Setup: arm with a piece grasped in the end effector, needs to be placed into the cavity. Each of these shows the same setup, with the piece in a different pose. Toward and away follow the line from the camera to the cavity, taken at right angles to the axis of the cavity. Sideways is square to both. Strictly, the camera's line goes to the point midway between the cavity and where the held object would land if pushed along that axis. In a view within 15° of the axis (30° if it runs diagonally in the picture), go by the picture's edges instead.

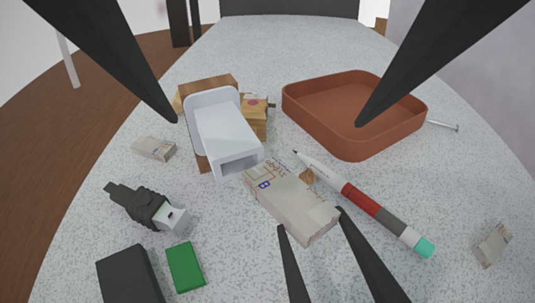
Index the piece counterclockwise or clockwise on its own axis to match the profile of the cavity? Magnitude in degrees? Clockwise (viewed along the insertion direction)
2° counterclockwise

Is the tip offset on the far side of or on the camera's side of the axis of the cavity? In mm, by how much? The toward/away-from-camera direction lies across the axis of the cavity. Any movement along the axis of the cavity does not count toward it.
3 mm to the far side

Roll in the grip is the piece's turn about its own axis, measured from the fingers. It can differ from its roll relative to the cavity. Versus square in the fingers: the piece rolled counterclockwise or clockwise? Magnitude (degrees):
9° clockwise

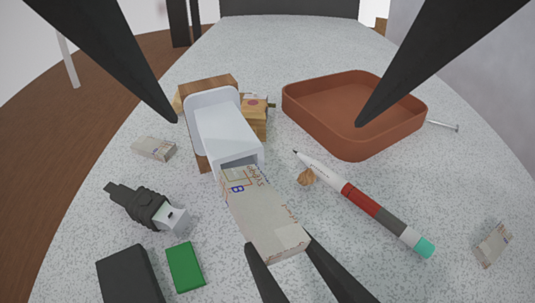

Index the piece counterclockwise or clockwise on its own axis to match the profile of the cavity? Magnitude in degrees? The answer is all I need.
14° counterclockwise

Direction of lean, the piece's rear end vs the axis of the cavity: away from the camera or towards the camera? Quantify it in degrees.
2° away

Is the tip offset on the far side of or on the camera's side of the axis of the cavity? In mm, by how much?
6 mm to the camera's side

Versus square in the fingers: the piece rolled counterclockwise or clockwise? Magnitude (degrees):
0°

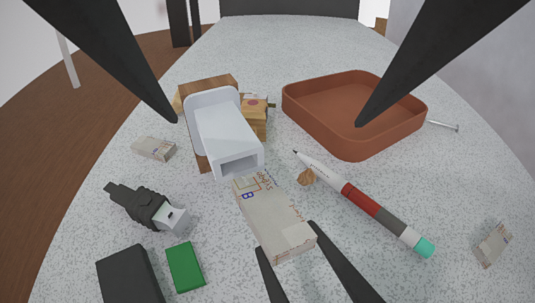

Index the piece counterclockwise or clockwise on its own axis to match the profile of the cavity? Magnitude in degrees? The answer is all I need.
3° counterclockwise

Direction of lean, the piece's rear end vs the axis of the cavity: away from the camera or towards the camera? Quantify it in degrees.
3° towards

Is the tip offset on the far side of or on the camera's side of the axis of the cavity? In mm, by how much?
4 mm to the far side

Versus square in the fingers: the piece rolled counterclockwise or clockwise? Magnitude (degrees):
16° clockwise

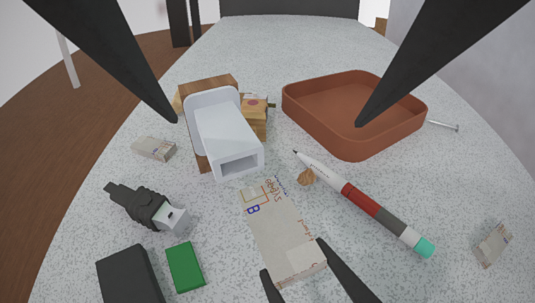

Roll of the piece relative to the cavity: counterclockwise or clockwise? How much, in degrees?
10° counterclockwise

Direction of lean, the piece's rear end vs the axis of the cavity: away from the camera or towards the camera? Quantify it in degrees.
5° towards

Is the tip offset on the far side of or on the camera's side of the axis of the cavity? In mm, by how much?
1 mm to the camera's side

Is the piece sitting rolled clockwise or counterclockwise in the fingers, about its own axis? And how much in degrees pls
5° clockwise

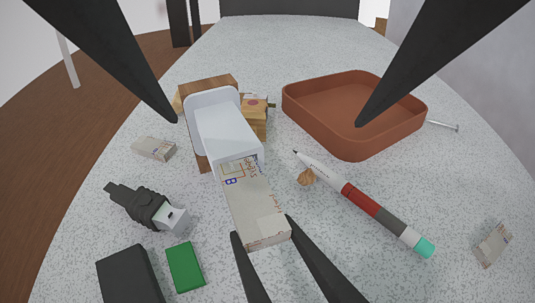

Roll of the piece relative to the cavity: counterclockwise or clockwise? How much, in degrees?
1° clockwise

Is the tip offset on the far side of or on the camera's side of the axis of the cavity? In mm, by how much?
2 mm to the camera's side

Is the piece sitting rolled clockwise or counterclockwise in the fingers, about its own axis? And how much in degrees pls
5° counterclockwise

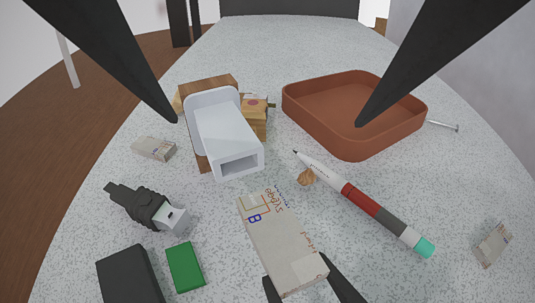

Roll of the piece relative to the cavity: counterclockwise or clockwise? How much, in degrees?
0°

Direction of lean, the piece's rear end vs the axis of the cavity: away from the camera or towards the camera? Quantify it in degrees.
0°

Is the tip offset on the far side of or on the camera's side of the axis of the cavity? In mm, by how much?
0 mm

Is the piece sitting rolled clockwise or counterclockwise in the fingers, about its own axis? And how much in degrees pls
0°

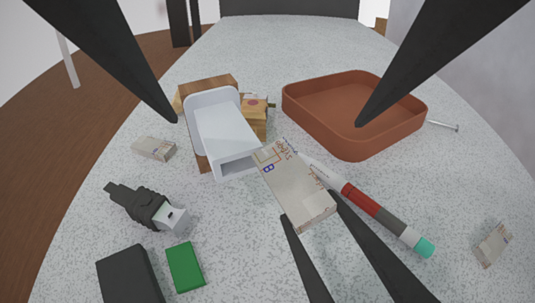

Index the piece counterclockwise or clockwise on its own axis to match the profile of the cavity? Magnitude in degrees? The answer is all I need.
16° clockwise

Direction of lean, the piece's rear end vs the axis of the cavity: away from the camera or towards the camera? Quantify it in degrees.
4° away

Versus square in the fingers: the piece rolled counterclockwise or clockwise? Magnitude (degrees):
0°

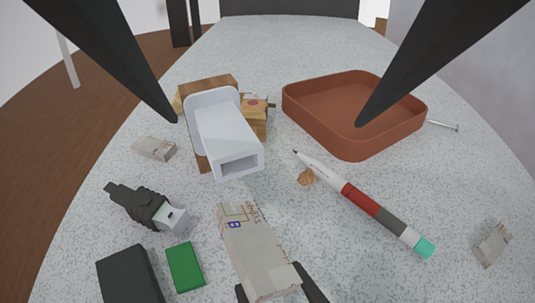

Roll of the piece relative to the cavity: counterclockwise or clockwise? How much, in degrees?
21° clockwise

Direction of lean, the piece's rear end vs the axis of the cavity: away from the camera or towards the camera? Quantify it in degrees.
1° towards

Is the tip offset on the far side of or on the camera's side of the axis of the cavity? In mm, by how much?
3 mm to the far side

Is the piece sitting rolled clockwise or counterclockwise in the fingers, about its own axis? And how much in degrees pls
21° clockwise
